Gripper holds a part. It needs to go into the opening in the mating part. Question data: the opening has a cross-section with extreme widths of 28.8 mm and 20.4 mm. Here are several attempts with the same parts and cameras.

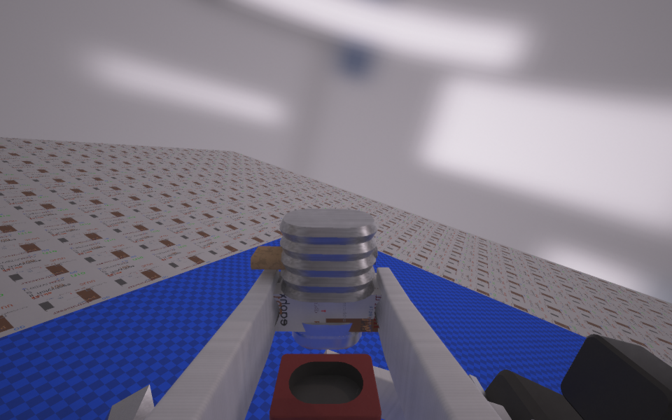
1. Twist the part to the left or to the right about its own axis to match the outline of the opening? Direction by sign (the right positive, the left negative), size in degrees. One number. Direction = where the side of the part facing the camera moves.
0.0

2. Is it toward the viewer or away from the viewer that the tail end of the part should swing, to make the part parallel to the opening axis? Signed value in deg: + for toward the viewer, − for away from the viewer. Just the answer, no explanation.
0.0

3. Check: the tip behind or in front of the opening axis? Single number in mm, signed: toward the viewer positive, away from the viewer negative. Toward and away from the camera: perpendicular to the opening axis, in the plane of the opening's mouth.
0

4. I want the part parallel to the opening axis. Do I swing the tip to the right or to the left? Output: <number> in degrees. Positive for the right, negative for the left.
0.0
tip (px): (326,334)
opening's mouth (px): (326,380)
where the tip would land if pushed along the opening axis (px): (326,380)

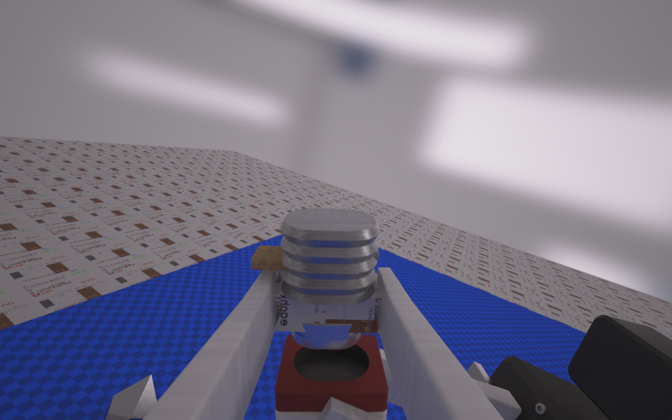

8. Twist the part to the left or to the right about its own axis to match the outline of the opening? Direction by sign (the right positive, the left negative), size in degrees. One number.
0.0

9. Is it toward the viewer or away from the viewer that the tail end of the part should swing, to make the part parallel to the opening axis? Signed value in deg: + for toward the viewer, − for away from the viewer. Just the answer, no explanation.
-2.2

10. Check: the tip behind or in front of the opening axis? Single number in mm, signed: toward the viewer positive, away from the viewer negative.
0

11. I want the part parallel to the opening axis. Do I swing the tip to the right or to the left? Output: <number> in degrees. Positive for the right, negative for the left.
0.9
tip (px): (326,333)
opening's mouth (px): (331,359)
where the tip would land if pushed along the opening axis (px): (326,359)

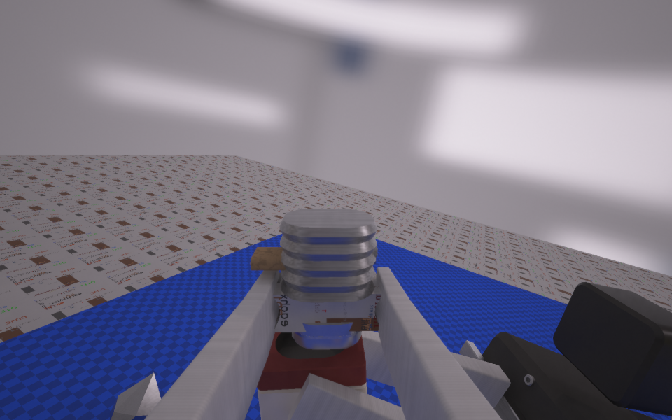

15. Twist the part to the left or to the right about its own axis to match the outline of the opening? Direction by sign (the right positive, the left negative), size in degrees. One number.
-2.0

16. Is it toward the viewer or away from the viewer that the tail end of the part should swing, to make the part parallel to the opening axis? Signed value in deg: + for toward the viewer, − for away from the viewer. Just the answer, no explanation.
0.0

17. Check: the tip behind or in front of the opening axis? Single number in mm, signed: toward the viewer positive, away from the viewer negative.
5

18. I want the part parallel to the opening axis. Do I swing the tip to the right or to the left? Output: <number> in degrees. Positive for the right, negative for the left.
3.6
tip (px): (326,334)
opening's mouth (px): (312,339)
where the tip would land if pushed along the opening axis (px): (327,346)

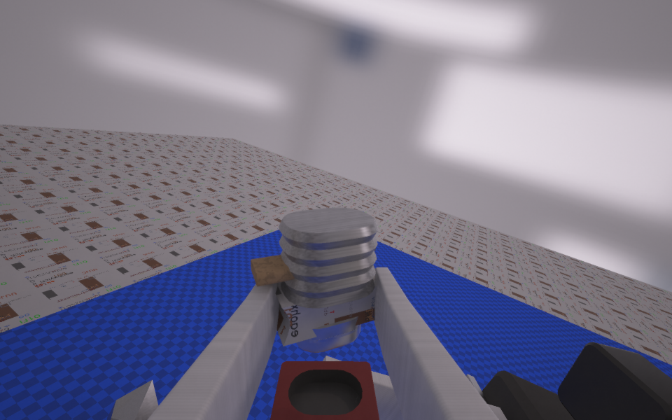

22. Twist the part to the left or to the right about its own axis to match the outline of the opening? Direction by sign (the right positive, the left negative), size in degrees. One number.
-23.3

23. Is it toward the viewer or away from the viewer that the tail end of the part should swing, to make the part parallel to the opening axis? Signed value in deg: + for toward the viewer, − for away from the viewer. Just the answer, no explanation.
0.0

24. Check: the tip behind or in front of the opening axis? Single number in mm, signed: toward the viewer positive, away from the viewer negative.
-2

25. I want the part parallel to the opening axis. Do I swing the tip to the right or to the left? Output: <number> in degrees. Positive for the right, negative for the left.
0.0
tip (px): (327,333)
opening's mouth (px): (325,390)
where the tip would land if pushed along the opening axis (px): (326,386)

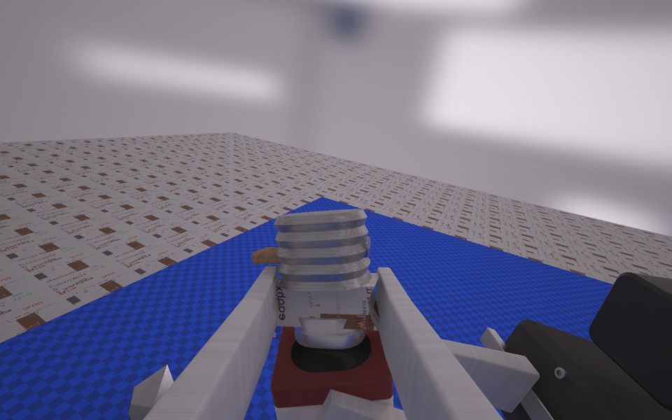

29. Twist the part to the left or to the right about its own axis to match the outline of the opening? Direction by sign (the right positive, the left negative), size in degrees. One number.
15.0

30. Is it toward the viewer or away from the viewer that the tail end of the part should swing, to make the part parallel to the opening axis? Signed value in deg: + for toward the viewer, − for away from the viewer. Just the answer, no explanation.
16.6

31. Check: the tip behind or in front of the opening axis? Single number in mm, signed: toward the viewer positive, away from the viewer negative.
-2

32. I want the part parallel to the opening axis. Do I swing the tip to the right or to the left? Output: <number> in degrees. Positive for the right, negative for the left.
1.8
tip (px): (330,336)
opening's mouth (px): (331,347)
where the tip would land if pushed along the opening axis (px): (331,342)

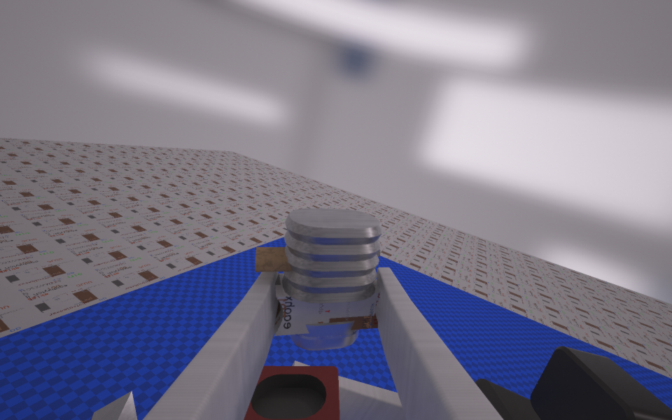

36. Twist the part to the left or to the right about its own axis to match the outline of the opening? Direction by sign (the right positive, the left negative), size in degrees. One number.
-12.5

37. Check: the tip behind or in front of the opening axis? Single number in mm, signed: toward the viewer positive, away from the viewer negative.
0

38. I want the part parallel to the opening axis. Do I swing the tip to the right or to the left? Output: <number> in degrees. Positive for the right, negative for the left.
3.8
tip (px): (323,333)
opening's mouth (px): (289,394)
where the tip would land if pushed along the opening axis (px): (323,391)
